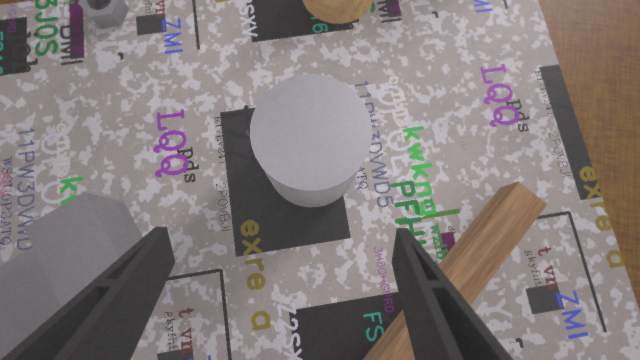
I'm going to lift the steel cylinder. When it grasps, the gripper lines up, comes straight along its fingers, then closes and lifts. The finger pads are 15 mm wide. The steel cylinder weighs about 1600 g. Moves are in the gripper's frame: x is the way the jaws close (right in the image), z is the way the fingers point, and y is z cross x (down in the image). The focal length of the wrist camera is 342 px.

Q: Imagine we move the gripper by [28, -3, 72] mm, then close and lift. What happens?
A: A finger hits the steel cylinder on the way in.

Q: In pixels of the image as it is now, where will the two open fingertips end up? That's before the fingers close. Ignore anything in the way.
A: [277, 150] and [420, 152]

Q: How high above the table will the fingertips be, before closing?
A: 61 mm
